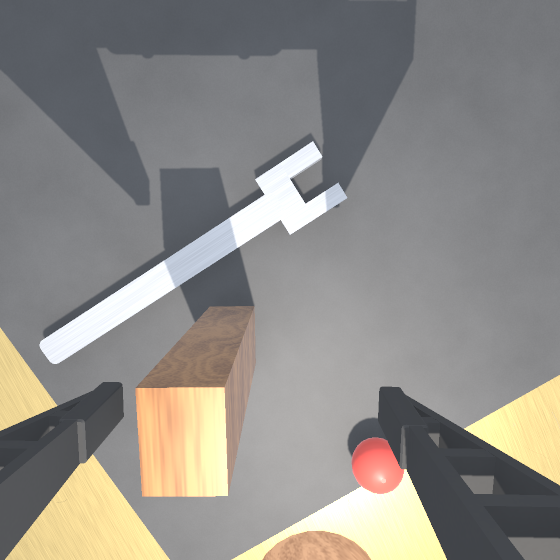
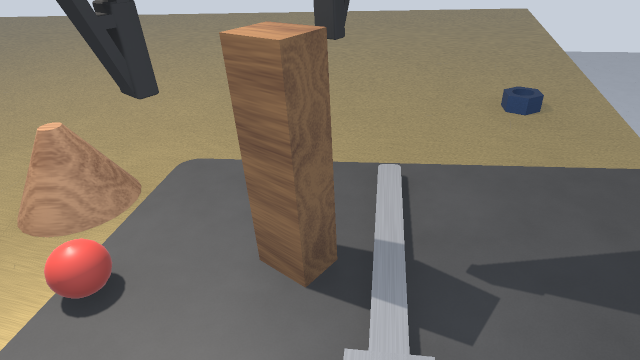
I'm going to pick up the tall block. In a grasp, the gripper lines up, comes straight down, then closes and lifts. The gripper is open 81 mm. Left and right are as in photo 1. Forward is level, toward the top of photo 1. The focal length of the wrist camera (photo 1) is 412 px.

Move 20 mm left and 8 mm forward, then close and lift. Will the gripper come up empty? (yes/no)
no

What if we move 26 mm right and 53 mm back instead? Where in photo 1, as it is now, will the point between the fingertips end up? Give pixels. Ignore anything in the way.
[330, 554]

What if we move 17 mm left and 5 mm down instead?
[198, 396]

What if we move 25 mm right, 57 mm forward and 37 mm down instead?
[320, 222]
